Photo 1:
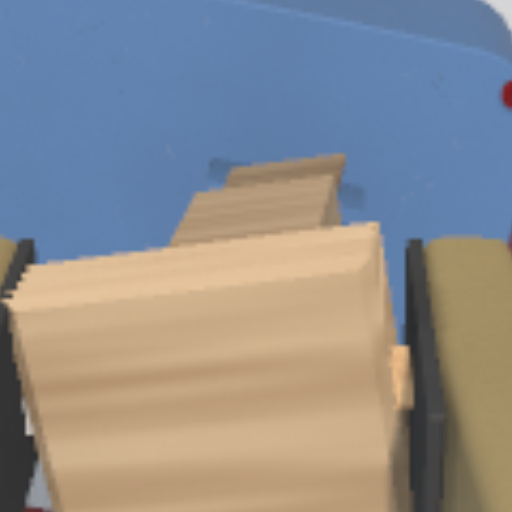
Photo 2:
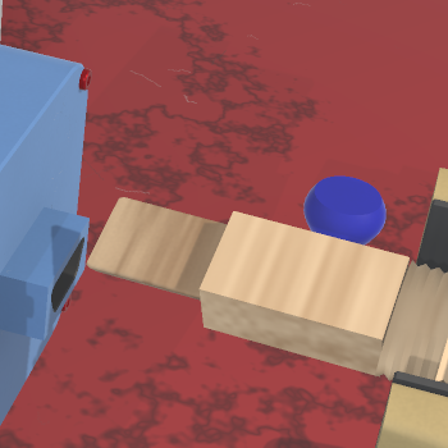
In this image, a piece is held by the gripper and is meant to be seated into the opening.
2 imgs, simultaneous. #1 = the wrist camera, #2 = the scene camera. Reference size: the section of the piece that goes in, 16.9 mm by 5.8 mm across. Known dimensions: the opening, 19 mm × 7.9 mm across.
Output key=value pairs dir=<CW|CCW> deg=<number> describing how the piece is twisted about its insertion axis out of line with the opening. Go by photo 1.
dir=CCW deg=21

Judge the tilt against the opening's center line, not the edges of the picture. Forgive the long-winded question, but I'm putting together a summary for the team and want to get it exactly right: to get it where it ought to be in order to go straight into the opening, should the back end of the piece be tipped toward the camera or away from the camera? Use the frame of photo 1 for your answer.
Away

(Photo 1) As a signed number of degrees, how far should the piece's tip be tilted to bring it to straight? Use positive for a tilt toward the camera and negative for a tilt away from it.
+4°

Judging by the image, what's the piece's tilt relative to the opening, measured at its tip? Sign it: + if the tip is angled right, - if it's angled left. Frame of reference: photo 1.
5°

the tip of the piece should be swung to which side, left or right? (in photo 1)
left

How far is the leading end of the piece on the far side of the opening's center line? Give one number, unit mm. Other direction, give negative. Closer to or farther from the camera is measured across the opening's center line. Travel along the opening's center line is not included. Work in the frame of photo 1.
-12

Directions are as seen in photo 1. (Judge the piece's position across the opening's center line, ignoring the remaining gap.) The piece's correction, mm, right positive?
-2 mm
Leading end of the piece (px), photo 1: [291, 178]
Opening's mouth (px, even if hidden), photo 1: [278, 234]
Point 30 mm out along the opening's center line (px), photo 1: [273, 324]
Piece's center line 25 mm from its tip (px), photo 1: [271, 235]
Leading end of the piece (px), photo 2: [104, 237]
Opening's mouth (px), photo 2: [67, 277]
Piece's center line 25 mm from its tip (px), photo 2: [227, 271]
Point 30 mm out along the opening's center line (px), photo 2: [214, 315]
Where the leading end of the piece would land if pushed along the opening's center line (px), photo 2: [71, 229]
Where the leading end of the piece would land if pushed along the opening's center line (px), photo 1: [292, 161]

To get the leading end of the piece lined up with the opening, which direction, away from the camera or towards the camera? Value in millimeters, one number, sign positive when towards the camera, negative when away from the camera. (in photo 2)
-8

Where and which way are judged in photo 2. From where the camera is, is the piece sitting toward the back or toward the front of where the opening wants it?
front
